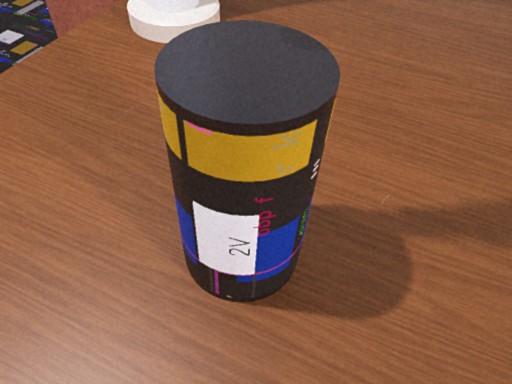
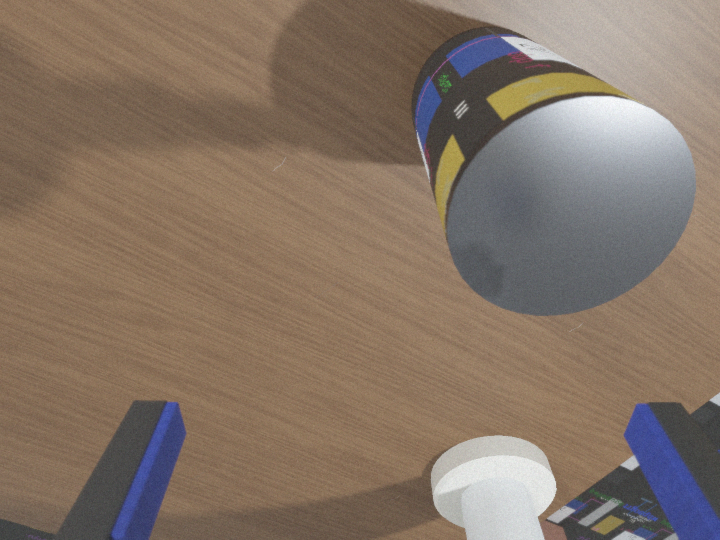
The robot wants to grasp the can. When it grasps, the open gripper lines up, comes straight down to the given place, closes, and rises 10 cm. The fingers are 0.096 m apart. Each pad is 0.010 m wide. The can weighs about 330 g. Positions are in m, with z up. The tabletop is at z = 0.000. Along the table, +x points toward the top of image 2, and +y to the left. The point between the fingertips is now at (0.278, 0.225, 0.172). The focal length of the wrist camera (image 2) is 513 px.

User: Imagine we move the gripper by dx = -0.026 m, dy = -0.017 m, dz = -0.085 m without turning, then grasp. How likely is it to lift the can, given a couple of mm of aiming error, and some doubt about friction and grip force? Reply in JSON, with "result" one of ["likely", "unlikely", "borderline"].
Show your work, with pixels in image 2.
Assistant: Open fingertips: (305, 291) and (557, 292)
Their height above the table: 0.087 m
Way in: clear.
Between the pads: nothing. They close 0.011 m to the side of it.
Answer: {"result": "unlikely"}
